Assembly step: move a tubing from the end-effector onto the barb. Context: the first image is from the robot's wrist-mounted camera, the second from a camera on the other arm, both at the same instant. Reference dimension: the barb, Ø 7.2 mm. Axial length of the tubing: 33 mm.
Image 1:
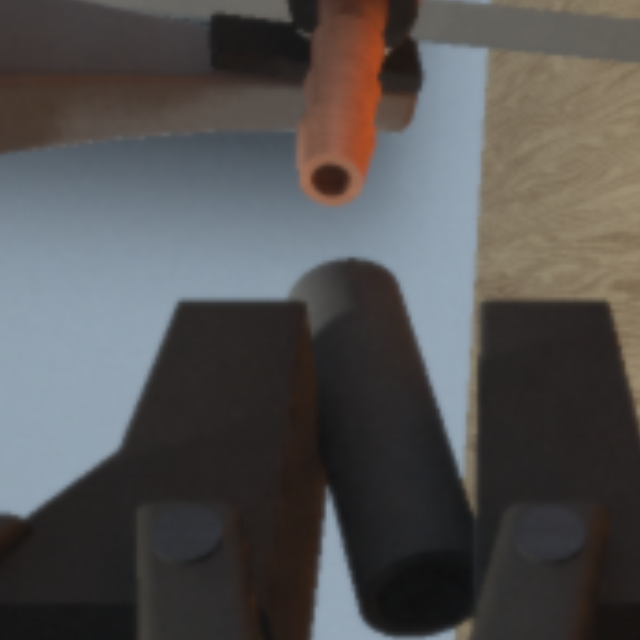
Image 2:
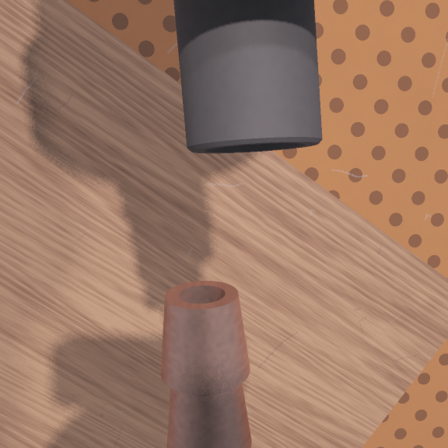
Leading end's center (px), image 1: (343, 301)
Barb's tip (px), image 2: (201, 294)
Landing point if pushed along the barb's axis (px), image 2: (257, 280)
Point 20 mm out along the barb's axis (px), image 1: (312, 333)
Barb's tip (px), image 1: (331, 180)
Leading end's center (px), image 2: (255, 148)
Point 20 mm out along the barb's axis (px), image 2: (187, 13)
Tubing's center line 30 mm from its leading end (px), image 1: (417, 561)
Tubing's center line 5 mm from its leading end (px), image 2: (250, 79)
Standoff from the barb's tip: 10.7 mm
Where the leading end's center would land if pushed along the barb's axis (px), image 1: (351, 223)
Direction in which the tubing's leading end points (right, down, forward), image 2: [0.07, 0.99, 0.15]

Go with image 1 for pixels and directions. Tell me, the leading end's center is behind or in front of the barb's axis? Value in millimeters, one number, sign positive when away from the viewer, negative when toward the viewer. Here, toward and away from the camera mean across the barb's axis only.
4.5

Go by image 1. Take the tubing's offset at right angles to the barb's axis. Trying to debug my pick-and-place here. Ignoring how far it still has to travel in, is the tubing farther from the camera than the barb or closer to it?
Farther

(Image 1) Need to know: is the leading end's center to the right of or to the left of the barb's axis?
Right

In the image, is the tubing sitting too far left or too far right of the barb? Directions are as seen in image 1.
Right
